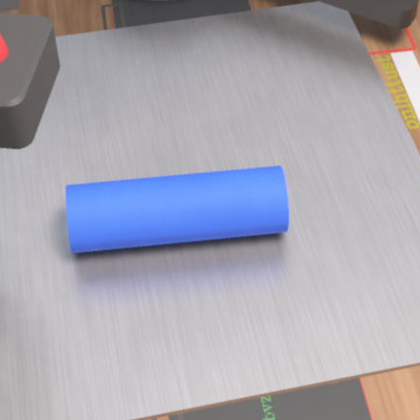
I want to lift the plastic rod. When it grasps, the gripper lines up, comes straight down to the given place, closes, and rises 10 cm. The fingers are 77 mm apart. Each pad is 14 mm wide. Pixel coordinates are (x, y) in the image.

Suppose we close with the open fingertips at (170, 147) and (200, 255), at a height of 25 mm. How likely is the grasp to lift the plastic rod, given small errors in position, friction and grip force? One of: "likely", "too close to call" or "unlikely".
too close to call
